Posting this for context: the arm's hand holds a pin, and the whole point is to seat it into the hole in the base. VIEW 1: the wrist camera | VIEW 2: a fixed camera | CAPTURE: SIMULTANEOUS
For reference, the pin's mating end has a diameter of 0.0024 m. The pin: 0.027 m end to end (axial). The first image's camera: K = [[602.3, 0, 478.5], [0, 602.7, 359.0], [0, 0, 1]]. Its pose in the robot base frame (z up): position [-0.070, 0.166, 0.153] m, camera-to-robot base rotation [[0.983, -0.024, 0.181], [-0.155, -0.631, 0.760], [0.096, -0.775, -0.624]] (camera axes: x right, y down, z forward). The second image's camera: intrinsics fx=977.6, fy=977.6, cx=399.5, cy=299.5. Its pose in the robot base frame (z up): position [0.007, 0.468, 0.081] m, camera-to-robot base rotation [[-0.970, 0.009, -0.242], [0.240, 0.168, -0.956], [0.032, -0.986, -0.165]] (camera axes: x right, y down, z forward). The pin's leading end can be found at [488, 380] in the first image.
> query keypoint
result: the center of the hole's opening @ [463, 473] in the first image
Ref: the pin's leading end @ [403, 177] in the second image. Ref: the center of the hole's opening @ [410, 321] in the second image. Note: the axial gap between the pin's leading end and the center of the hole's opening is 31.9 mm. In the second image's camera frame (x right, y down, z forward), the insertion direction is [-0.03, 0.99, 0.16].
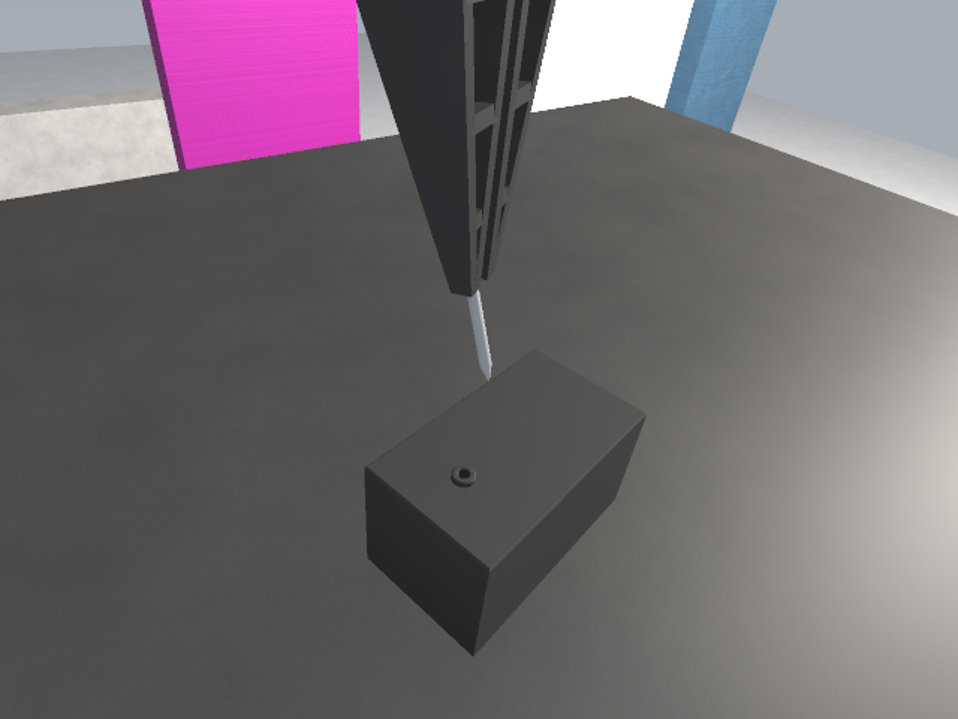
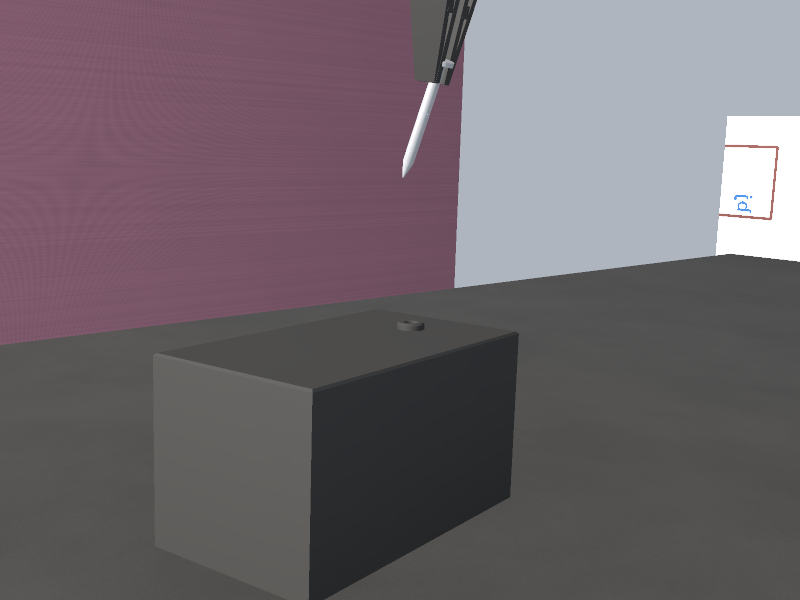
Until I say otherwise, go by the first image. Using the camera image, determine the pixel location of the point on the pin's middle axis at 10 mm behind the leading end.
[480, 336]
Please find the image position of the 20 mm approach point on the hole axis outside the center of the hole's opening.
[471, 414]
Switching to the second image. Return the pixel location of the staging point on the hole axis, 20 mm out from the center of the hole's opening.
[414, 232]
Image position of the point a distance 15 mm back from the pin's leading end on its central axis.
[424, 112]
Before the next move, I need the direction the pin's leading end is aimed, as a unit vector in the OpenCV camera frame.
[-0.30, 0.88, 0.37]
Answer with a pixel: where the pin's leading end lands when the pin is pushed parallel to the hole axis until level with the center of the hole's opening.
[398, 320]
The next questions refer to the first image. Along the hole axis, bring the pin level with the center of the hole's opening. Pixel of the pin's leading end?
[474, 480]
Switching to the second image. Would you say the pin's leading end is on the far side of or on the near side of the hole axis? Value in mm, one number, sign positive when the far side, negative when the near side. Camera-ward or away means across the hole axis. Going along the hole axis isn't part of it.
2
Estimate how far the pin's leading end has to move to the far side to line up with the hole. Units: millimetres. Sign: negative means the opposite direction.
-2
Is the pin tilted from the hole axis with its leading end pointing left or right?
Left
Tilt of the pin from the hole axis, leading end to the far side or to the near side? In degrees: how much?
Far side, 13°
